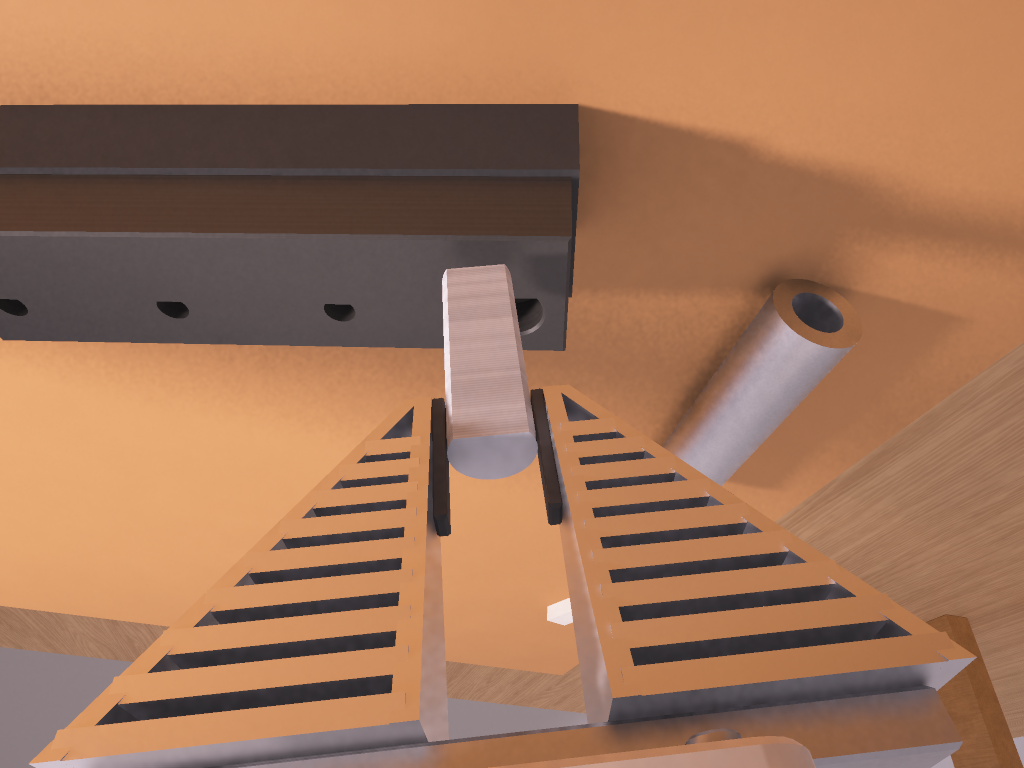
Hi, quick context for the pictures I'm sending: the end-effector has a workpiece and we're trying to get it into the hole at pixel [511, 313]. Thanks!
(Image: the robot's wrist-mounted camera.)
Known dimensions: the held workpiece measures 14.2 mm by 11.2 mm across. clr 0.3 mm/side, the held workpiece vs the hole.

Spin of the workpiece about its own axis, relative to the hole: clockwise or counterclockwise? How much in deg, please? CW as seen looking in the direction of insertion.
0°
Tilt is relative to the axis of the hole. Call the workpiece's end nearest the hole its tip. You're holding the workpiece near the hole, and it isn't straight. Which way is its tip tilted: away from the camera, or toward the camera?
away
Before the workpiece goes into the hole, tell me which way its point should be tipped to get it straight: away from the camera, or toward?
Toward
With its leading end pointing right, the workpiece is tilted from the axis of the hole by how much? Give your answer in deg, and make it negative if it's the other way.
-8
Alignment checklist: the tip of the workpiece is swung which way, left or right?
left
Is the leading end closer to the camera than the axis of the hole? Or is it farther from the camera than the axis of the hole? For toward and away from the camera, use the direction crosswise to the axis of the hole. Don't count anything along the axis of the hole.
closer
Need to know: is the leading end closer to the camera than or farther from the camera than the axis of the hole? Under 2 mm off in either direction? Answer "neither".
closer
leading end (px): (477, 283)
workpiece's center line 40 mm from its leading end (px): (490, 431)
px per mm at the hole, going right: 4.3
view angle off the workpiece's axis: 36°
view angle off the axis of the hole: 46°
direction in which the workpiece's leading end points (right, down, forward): [-0.09, -0.71, 0.70]
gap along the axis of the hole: 8.3 mm
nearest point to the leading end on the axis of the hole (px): (509, 340)
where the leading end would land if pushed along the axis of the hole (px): (480, 255)
